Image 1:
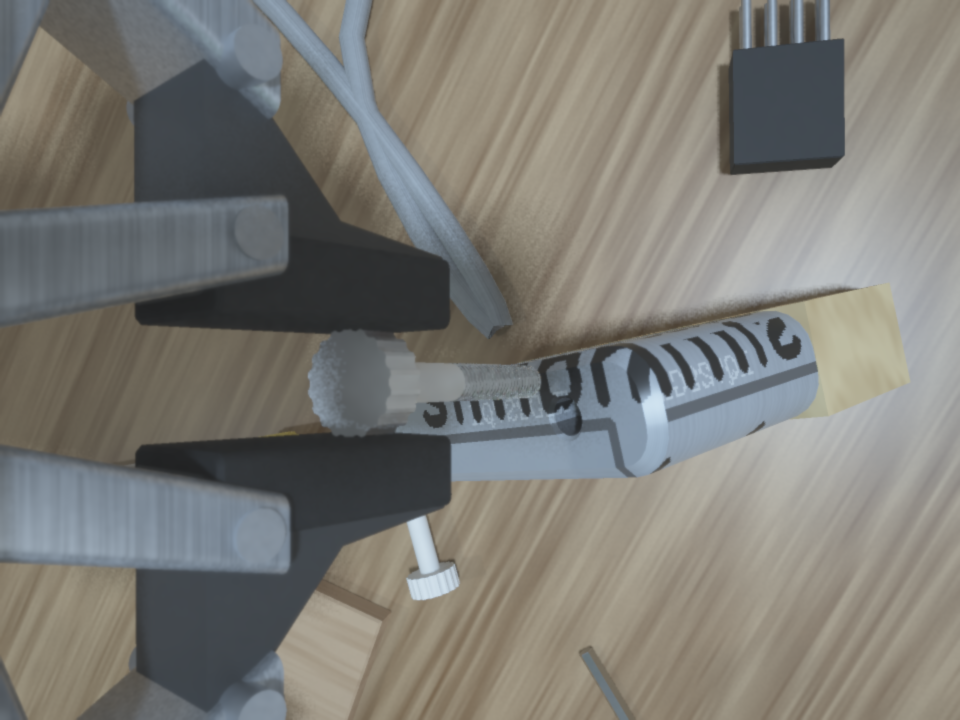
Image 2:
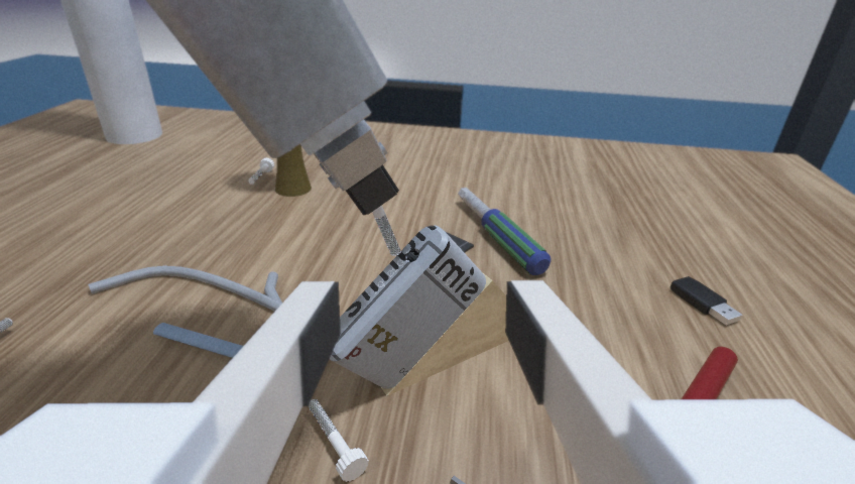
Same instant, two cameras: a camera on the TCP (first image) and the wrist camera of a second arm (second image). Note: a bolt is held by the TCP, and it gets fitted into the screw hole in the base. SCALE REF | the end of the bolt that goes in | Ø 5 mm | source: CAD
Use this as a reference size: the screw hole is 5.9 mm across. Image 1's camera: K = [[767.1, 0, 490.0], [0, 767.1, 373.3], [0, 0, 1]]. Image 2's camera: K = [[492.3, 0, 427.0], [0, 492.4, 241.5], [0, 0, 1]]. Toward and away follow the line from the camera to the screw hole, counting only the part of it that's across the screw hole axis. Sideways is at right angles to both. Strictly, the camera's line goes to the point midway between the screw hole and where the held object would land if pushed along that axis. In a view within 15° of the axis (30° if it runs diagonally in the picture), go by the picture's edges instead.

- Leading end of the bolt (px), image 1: (527,381)
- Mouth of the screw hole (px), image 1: (565,417)
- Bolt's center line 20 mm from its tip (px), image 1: (450,382)
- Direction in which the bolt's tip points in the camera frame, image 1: [0.53, 0.00, 0.85]
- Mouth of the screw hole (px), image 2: (412,255)
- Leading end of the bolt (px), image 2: (395,252)
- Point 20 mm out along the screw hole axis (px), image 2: (386,231)
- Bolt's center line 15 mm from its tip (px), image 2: (384,225)
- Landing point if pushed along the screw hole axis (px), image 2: (398,255)
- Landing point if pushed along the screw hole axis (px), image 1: (538,378)
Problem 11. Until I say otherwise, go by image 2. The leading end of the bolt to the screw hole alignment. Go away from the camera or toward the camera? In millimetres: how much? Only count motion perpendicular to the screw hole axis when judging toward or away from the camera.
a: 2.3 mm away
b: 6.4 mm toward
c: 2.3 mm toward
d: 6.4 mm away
b
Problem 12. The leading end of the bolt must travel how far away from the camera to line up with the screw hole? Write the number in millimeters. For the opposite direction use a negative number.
-6.4
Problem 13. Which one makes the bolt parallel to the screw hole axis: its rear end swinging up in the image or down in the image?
Down
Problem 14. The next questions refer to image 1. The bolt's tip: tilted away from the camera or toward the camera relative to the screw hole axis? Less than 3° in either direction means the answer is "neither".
Away
